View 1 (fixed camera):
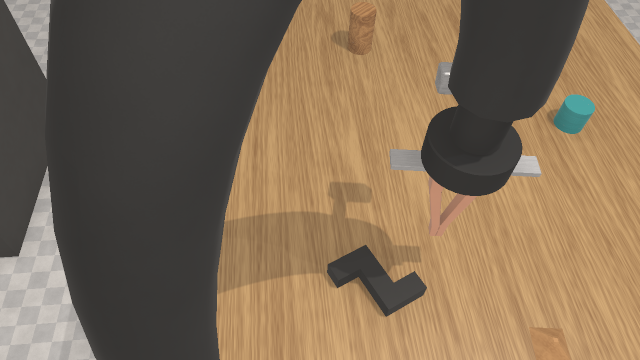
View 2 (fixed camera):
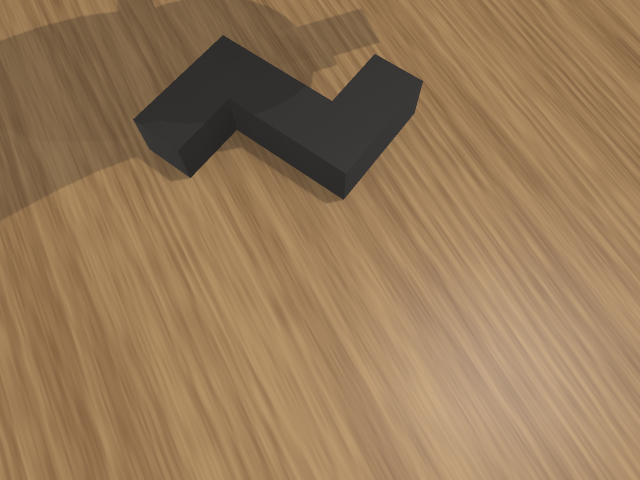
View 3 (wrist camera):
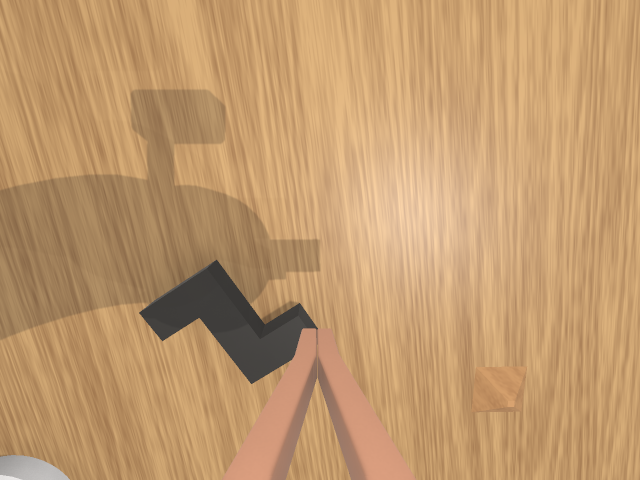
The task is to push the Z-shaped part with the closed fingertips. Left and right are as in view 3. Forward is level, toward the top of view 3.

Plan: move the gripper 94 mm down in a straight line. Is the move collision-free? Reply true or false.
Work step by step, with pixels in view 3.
Path of the gripper's tip: (316, 340) to (316, 276)
Height above the table: 85 mm to -9 mm
After 85 mm, a finger hits the table at (315, 272).
Answer: false
